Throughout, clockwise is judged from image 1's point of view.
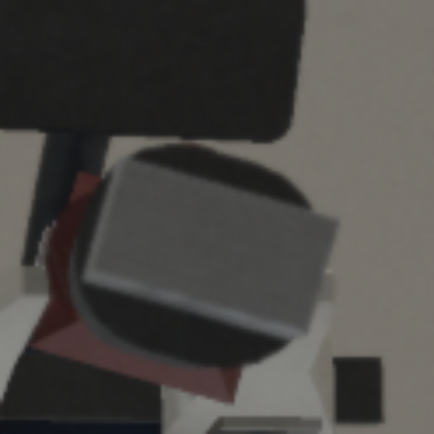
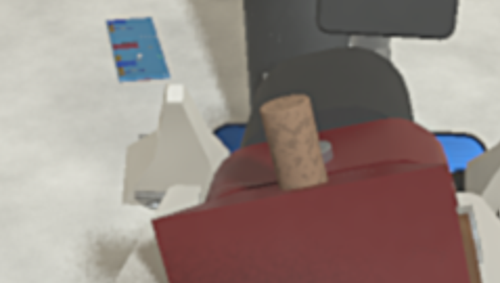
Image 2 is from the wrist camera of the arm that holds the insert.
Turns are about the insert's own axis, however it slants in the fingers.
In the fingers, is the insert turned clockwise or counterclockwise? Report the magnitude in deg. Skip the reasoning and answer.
15 deg clockwise
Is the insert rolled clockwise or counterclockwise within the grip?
Clockwise
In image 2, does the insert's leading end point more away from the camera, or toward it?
Away
